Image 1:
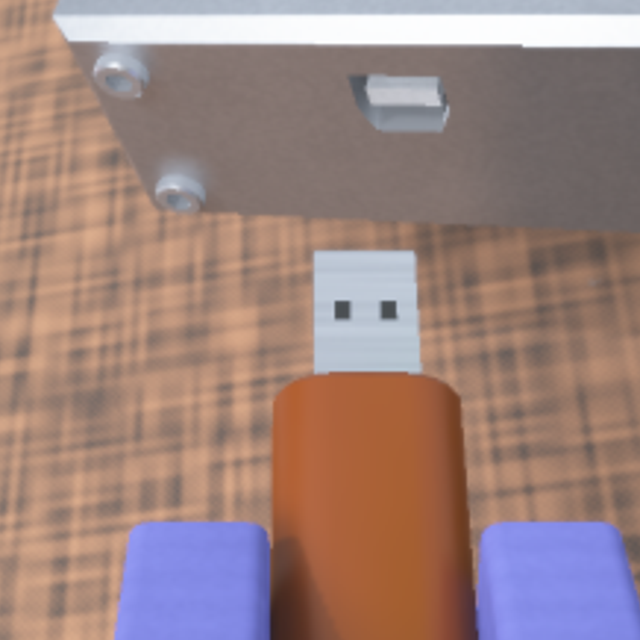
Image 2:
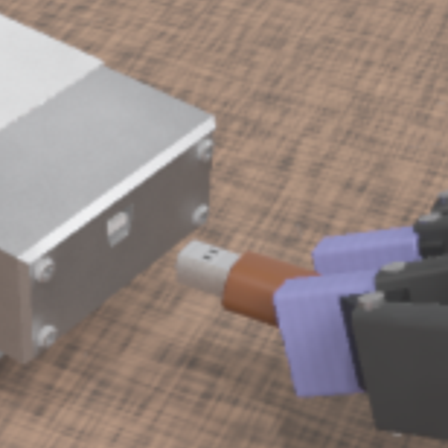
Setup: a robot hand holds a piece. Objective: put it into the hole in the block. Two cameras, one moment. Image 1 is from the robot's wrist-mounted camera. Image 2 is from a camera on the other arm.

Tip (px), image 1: (362, 274)
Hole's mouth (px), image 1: (401, 104)
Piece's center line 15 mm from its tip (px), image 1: (367, 442)
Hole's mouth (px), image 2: (119, 226)
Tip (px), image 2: (182, 261)
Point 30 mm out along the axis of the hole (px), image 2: (232, 284)
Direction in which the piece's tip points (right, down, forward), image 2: [-0.90, -0.34, 0.27]
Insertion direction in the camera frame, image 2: [-0.78, -0.47, 0.41]
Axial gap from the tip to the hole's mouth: 17.3 mm
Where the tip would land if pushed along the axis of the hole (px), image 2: (119, 229)
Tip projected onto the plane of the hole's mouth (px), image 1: (400, 108)
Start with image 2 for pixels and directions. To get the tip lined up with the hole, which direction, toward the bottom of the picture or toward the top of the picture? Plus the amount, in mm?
0.6 mm up
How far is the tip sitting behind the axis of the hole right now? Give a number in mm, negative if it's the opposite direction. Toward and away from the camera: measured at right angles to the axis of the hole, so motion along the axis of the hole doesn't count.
+0.2
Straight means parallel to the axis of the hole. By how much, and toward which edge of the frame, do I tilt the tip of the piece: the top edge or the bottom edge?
8° toward the top edge
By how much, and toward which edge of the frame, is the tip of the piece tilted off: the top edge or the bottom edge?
8° toward the bottom edge
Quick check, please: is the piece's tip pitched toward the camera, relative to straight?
Yes
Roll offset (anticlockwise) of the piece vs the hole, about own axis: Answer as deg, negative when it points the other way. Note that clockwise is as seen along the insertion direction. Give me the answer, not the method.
-14
